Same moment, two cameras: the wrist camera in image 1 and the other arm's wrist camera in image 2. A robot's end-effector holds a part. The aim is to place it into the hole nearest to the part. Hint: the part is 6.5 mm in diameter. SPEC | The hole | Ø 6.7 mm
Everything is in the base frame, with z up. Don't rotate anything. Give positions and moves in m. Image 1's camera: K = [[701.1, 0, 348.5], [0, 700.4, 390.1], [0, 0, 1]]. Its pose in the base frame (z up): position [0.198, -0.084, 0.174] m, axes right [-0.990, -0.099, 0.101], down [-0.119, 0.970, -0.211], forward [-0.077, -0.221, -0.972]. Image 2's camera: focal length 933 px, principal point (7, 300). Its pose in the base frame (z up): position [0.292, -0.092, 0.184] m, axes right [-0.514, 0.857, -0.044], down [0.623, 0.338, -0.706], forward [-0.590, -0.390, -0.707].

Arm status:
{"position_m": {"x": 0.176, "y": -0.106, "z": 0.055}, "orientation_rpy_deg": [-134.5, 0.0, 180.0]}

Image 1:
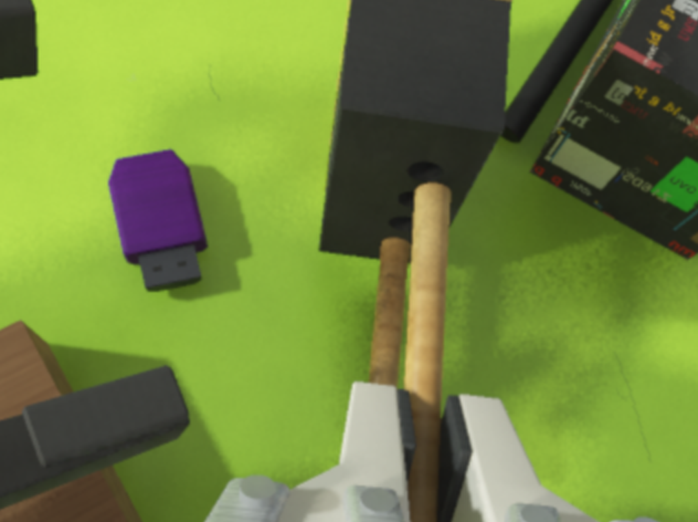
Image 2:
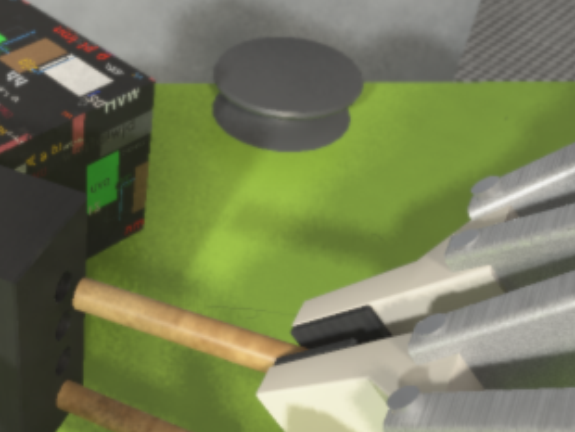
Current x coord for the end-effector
0.176 m

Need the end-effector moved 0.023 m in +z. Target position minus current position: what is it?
{"x": 0.000, "y": 0.000, "z": 0.023}
